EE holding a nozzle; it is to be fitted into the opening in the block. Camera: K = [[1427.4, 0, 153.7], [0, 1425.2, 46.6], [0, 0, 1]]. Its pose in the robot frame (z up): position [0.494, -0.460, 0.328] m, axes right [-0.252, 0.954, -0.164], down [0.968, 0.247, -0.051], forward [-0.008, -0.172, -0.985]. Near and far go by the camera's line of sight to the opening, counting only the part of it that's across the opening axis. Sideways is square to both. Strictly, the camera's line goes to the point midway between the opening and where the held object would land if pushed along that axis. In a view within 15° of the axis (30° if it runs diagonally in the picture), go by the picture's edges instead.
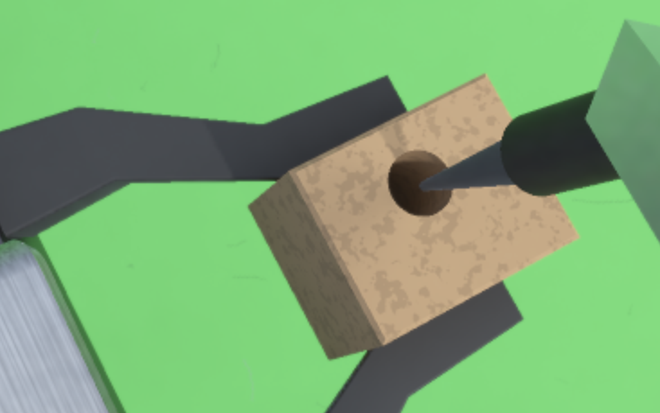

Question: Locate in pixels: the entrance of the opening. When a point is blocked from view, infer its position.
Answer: [420, 183]

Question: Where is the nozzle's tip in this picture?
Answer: [423, 186]

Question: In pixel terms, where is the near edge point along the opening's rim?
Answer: [393, 199]

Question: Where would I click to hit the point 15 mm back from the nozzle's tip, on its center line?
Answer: [493, 166]

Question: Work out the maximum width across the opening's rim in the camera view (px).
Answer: 69

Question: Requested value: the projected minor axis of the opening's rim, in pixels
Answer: 63

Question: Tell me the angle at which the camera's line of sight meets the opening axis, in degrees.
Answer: 22

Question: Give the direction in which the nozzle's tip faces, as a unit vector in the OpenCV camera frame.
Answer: [-0.33, 0.23, 0.91]

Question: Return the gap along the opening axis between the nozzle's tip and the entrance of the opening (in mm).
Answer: 1.4

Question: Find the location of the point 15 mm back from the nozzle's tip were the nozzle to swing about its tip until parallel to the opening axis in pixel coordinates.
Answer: [468, 160]

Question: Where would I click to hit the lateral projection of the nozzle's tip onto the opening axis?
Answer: [424, 180]

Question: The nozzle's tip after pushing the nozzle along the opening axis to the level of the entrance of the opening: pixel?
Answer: [419, 188]

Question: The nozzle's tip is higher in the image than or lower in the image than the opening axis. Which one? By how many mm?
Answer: 0.5 mm lower

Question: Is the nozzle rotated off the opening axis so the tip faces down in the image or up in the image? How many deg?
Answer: 7 deg up

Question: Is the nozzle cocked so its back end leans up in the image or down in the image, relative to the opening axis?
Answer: down

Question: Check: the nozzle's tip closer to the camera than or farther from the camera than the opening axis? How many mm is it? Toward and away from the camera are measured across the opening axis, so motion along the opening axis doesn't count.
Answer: 0.4 mm closer

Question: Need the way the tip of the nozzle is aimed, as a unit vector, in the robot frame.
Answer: [0.30, -0.42, -0.86]

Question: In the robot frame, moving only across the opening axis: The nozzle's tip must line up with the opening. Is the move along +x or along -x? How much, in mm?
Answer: 0.6 mm -x

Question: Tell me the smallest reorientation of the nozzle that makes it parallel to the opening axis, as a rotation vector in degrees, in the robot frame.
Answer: [11, 1, 3]

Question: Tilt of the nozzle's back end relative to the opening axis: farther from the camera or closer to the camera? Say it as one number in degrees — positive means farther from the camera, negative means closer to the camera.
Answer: +8

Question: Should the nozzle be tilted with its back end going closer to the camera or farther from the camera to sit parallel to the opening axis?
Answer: closer

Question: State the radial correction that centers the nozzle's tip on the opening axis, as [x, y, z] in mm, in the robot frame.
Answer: [-0.6, -0.1, -0.2]
